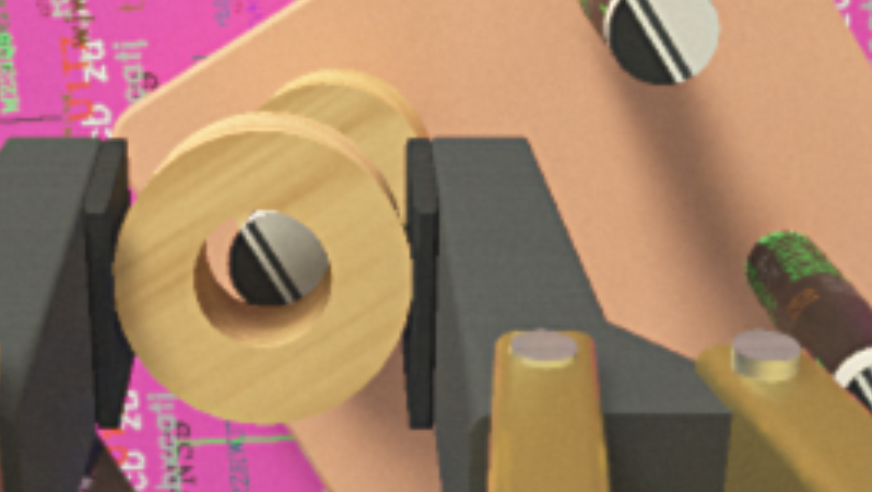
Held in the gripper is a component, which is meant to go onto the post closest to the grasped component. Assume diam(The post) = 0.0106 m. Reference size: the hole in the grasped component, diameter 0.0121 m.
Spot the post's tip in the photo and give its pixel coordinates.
(278, 264)

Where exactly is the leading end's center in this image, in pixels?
(268, 245)

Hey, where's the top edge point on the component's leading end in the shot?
(268, 111)

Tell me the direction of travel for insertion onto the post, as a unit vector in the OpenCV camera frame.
[0.10, -0.18, 0.98]

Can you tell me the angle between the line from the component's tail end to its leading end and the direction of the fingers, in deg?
15°

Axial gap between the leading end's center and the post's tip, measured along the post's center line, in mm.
Hard to tell when looking along the axis: probably 0 to 16 mm. A look from the side would settle it.

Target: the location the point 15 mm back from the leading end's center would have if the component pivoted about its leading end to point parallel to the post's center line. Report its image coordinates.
(247, 279)

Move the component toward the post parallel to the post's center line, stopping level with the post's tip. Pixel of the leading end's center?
(277, 232)

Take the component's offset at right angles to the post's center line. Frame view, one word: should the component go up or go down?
down

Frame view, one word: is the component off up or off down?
up

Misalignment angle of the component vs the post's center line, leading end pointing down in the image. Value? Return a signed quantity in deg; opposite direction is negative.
2
